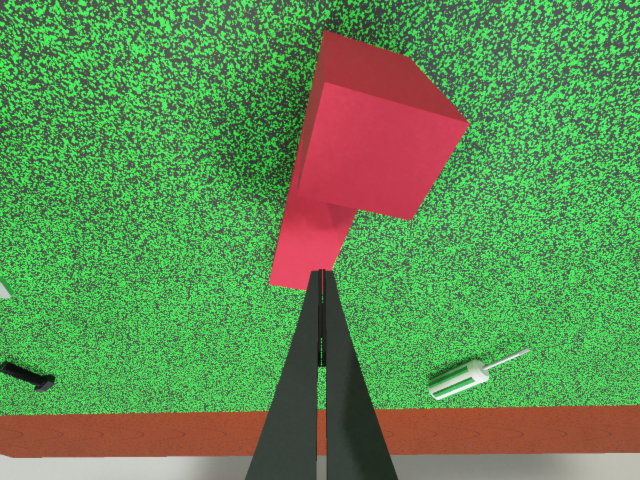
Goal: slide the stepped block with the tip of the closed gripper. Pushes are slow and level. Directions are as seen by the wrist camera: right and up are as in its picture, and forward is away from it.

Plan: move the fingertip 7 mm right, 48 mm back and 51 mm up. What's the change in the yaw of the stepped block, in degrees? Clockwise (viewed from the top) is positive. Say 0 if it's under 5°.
0
